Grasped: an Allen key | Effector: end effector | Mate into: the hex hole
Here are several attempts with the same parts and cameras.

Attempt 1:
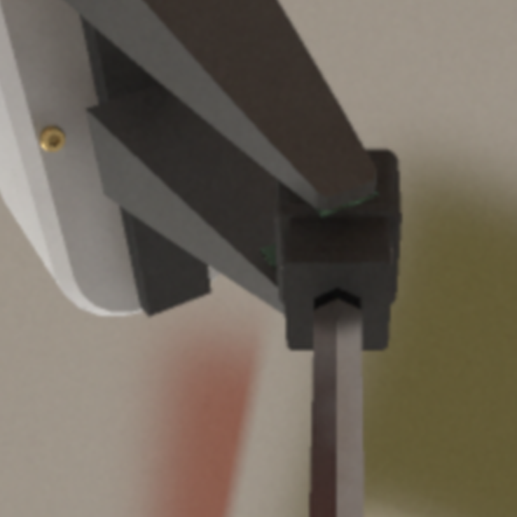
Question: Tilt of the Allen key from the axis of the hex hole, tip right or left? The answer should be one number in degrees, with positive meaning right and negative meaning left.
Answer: 0
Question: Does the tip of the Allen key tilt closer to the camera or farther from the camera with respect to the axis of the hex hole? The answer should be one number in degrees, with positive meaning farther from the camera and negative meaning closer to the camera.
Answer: 0
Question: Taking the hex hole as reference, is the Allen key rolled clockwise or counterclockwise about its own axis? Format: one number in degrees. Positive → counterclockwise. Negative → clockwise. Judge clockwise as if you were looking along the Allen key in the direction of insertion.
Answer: 0
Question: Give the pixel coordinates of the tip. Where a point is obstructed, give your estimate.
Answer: [337, 318]

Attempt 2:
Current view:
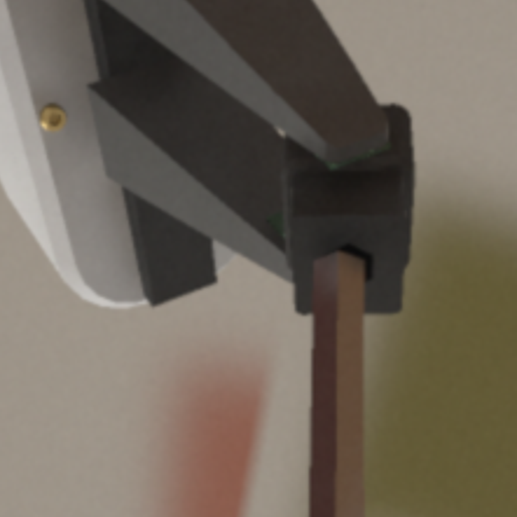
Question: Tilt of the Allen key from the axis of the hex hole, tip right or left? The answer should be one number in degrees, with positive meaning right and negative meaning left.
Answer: 0
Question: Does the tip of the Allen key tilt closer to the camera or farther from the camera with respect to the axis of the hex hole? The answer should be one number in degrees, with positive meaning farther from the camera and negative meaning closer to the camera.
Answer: -14
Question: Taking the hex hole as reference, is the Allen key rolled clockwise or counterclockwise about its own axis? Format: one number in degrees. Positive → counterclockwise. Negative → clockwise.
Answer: +1
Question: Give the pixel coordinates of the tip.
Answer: [338, 267]

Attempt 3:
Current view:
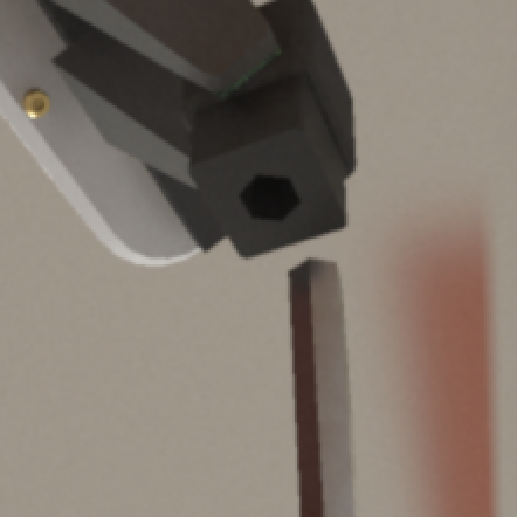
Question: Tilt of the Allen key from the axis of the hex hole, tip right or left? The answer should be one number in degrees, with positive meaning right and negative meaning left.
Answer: -2
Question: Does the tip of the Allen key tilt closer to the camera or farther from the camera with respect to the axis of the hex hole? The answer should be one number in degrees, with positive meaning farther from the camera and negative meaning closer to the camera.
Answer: -6
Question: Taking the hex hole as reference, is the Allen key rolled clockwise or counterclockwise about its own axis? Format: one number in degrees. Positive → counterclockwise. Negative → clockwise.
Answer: -9
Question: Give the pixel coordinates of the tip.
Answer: [314, 273]

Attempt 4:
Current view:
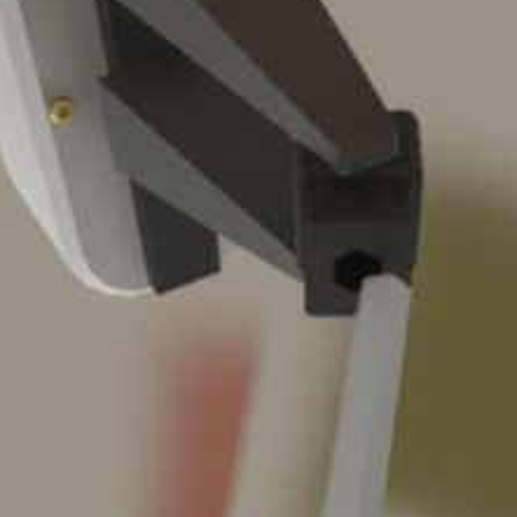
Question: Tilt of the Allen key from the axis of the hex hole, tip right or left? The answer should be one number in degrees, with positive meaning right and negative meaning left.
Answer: +8
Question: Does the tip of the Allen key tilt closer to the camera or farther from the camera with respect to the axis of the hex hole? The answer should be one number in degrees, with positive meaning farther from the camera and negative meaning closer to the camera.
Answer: -7
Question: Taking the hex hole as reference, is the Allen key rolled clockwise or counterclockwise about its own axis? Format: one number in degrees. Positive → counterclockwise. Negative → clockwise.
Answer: -12
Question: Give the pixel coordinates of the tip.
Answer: [385, 290]
